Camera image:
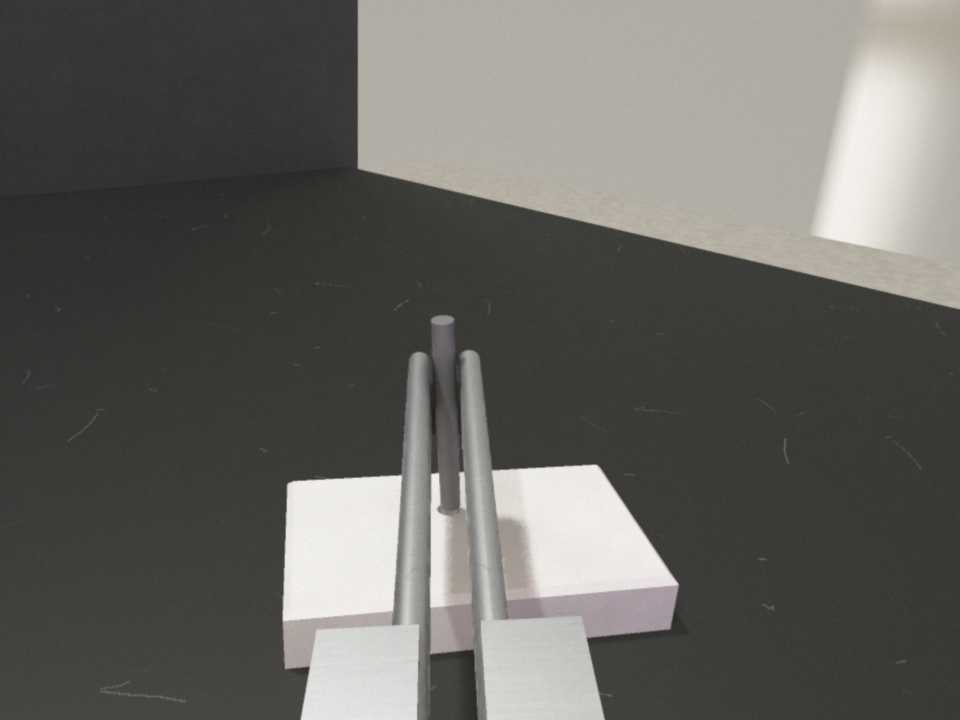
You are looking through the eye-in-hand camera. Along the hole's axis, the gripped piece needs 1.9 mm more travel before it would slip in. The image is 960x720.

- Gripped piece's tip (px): [450, 504]
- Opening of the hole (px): [448, 509]
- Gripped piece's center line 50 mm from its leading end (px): [443, 351]
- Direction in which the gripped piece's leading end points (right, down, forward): [0.02, 0.89, 0.46]
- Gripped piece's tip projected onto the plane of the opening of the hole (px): [450, 510]

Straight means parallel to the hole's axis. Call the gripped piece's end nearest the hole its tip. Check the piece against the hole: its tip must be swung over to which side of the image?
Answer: Left

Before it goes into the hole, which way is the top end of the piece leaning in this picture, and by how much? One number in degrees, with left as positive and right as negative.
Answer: 4°

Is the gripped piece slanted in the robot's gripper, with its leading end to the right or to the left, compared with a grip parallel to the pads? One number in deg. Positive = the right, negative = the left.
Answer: 0

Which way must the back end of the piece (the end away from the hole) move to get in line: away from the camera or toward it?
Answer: Away from the camera

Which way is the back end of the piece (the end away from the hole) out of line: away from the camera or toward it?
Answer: Toward it
